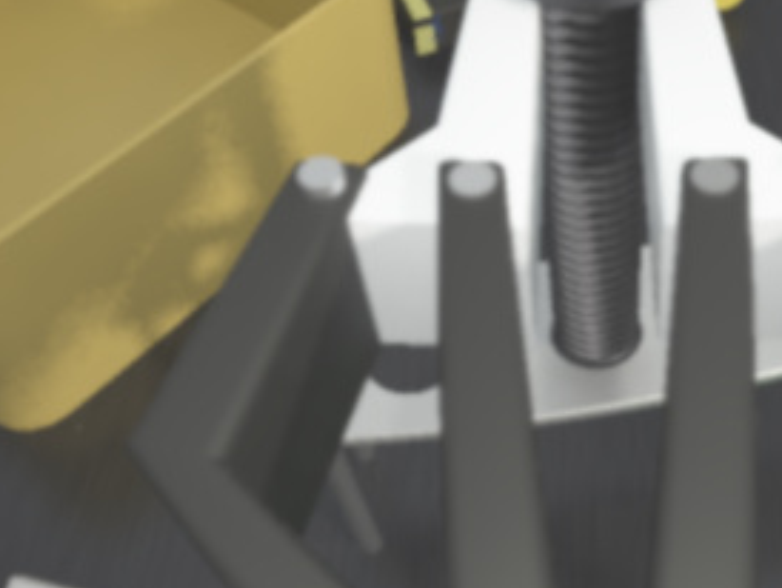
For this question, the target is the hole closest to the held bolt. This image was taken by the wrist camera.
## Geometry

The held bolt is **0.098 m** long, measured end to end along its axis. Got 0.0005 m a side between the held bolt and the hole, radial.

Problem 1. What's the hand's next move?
It's lined up and straight, so slide it straight in.
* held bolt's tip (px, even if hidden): [596, 331]
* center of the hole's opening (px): [596, 331]
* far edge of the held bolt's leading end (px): [595, 300]
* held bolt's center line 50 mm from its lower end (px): [592, 143]
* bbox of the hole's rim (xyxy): [549, 295, 643, 369]
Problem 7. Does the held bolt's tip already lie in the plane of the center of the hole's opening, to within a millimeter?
yes
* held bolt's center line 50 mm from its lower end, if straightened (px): [592, 142]
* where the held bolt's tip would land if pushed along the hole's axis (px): [596, 332]
